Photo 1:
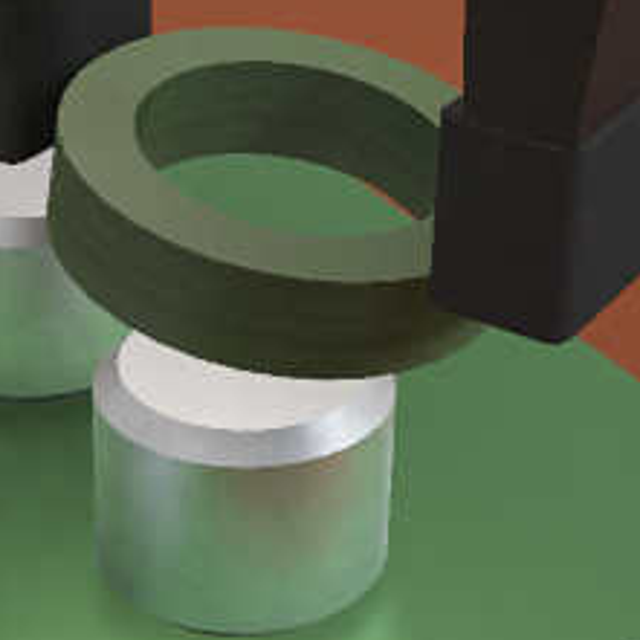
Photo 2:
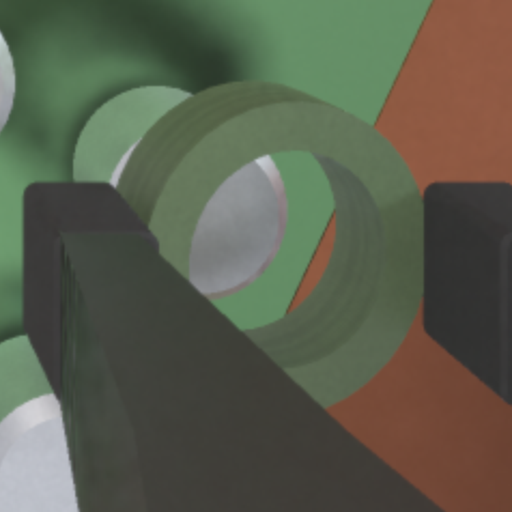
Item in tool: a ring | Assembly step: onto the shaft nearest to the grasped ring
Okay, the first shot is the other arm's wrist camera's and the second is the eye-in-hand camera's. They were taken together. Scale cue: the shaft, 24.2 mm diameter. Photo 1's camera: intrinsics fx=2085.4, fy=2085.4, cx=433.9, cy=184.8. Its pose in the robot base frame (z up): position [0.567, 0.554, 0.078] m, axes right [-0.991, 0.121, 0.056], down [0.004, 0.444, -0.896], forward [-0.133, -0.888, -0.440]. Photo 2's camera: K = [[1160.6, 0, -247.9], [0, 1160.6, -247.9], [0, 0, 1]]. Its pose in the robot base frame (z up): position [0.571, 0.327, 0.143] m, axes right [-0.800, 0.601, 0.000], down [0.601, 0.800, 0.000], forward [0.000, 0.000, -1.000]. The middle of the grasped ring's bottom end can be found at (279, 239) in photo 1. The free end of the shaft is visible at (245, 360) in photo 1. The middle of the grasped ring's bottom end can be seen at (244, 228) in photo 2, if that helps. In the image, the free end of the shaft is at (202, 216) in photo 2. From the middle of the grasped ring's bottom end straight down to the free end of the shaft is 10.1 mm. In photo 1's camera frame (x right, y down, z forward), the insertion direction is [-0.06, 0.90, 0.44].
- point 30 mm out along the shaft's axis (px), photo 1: (252, 7)
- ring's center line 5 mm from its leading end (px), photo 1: (290, 185)
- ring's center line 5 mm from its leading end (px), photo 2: (269, 245)
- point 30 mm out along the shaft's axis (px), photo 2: (313, 331)
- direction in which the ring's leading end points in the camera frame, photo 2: [-0.17, 0.00, 0.99]
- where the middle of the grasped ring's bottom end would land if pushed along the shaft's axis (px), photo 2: (211, 196)
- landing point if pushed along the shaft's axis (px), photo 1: (276, 350)
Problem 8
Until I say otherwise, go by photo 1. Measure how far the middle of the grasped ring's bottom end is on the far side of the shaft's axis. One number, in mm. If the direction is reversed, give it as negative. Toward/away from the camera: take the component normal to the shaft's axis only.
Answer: +1.6
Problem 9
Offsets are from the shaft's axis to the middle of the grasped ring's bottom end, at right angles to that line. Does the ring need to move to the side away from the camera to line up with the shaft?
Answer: No
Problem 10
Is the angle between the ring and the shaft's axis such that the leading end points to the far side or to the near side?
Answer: far side
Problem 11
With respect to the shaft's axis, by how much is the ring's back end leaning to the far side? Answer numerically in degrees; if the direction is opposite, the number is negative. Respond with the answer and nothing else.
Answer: -5.6
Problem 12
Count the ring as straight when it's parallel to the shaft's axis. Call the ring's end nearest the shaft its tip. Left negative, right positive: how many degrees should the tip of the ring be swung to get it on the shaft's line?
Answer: 7.9°
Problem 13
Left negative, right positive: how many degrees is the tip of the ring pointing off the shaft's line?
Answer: -7.9°
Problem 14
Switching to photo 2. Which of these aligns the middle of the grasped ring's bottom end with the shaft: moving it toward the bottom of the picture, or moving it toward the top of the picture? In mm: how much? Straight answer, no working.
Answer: down, 2.7 mm
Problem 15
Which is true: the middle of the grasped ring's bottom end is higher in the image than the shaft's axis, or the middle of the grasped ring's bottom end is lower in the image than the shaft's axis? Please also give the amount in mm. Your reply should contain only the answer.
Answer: higher, 2.7 mm
